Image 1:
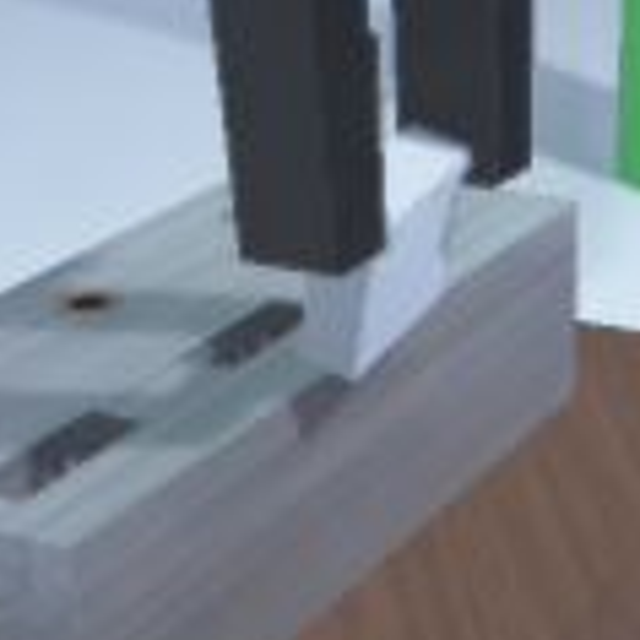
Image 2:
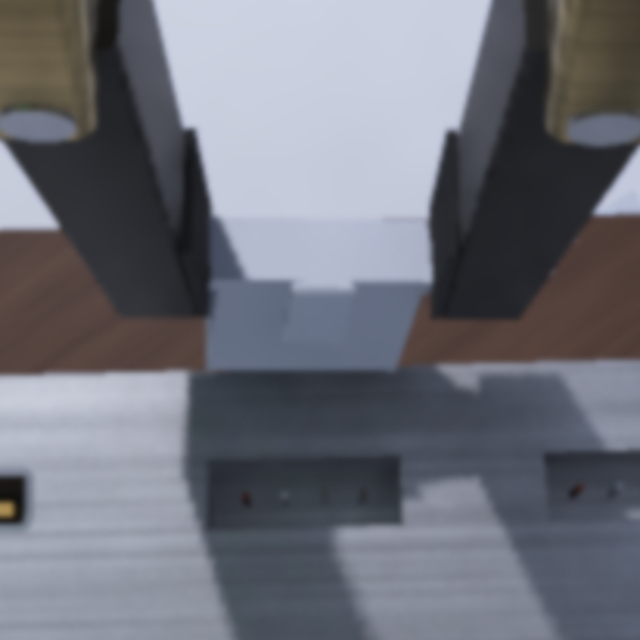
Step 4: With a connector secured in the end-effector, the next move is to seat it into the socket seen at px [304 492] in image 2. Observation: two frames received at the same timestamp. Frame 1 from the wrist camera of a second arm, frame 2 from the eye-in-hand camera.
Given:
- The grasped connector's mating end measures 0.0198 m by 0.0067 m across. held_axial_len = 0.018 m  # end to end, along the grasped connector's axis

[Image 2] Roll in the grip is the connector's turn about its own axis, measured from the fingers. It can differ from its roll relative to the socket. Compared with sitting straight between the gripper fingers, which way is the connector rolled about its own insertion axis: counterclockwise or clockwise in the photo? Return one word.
counterclockwise
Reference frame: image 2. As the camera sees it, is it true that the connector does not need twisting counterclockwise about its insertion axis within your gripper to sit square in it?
Yes
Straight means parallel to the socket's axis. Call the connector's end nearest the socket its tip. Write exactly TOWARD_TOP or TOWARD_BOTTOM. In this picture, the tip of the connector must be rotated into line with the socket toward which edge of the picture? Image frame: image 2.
TOWARD_TOP
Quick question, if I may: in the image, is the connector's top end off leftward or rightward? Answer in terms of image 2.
It is off 7° rightward.
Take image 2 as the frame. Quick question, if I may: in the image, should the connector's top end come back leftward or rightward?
It should come back 7° leftward.
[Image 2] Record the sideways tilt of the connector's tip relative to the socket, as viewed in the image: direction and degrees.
Left, 7°
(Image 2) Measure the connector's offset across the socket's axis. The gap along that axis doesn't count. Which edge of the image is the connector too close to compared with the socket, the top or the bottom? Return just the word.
top
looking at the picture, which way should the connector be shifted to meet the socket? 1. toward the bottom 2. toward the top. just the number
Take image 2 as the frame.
1
